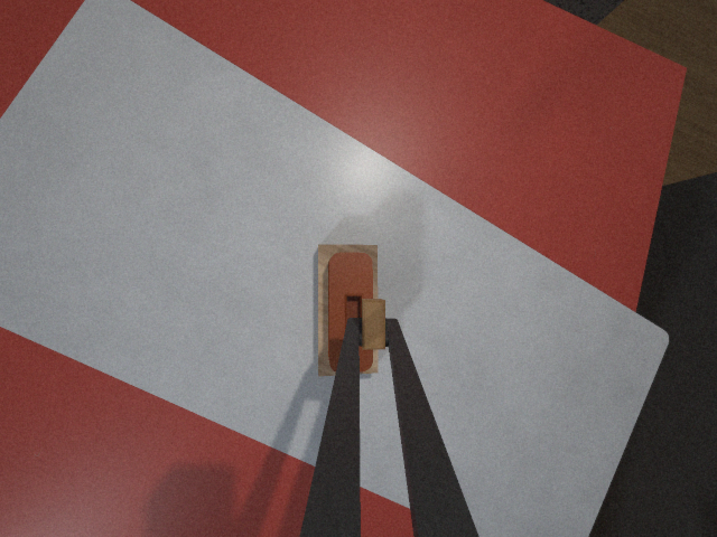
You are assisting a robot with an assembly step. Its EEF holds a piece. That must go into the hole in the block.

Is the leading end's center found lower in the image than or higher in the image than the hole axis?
higher
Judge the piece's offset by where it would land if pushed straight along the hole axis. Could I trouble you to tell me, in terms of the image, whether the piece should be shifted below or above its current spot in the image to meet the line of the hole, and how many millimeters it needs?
Below, 2.9 mm
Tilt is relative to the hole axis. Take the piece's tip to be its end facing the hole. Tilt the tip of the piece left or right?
Left
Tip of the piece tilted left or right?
Right
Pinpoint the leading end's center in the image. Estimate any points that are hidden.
[371, 320]
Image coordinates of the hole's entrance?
[354, 311]
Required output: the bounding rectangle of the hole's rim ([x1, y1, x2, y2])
[346, 295, 362, 328]
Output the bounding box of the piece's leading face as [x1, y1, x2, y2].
[363, 300, 379, 339]
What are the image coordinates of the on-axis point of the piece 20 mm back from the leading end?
[374, 324]
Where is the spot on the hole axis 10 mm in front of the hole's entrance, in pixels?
[356, 313]
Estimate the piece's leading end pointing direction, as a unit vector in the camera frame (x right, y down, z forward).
[-0.02, 0.07, 1.00]
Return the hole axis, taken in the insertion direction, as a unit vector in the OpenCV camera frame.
[-0.16, 0.02, 0.99]
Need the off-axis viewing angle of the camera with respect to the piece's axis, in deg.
6.6°
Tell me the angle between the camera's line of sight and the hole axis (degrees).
10.6°
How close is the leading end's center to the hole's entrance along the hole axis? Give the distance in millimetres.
Unclear when looking along the axis: about 41 to 62 mm. A side view would settle it.
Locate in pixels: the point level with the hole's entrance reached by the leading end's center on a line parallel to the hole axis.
[356, 307]
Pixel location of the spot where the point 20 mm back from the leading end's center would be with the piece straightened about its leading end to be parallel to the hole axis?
[380, 327]
